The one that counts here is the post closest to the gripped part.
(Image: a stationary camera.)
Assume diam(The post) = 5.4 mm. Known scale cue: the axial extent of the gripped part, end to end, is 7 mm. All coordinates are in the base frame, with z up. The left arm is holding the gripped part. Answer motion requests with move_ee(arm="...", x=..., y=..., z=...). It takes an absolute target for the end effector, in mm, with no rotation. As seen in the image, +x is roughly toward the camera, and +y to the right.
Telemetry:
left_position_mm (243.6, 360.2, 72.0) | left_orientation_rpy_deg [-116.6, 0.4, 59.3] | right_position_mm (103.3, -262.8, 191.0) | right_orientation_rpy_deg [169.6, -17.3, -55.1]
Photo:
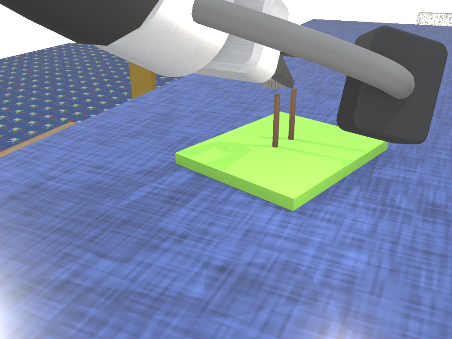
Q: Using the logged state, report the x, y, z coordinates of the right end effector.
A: (103.3, -262.8, 191.0)
